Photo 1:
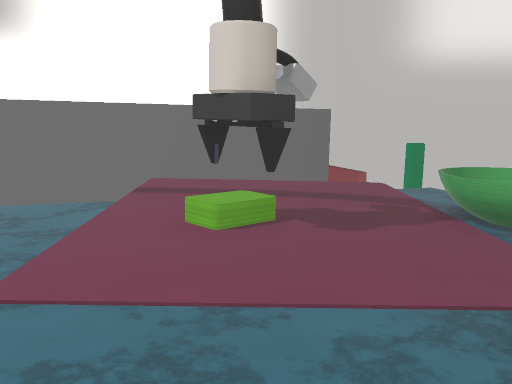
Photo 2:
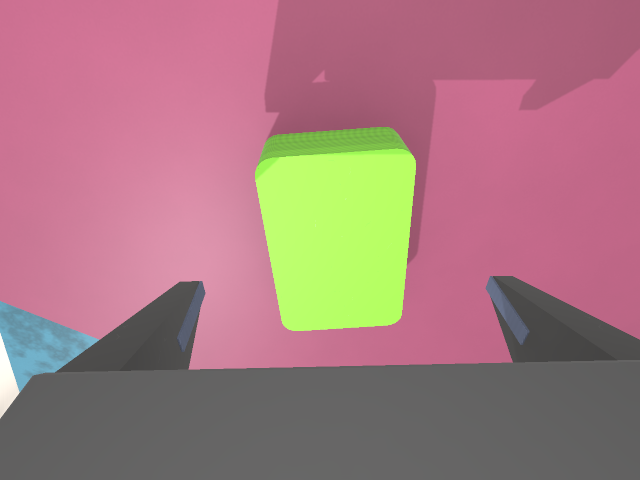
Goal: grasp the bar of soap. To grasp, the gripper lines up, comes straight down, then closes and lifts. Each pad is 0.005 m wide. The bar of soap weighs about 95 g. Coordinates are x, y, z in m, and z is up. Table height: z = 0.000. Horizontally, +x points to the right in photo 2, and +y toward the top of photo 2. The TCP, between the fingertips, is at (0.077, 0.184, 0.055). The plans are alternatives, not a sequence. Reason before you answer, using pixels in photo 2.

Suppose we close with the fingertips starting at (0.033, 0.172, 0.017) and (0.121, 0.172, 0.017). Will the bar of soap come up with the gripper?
Open fingertips: (232, 247) and (440, 244)
Their height above the table: 0.017 m
Way in: clear.
The fingers overlap it by 0.008 m from their tips.
Width at the pads: 0.055 m
Once gripped, the pads press on it head-on.
Weight: about 95 g
Center of mass: (336, 238), 0.002 m horizontally from the middle of where it's gripped
The pads can hold that.
Answer: Yes

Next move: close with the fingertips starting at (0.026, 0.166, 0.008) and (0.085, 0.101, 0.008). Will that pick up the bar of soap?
Open fingertips: (221, 246) and (346, 339)
Their height above the table: 0.008 m
Way in: clear.
The fingers overlap it by 0.017 m from their tips.
They meet a corner or a slope.
That's too steep for friction to hold.
Answer: No

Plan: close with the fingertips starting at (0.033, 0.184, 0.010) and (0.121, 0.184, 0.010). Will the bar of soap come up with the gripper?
Open fingertips: (231, 214) and (441, 211)
Their height above the table: 0.010 m
Way in: clear.
The fingers overlap it by 0.015 m from their tips.
Width at the pads: 0.055 m
Once gripped, the pads press on it head-on.
Weight: about 95 g
Center of mass: (336, 238), 0.012 m horizontally from the middle of where it's gripped
The pads can hold that.
Answer: Yes
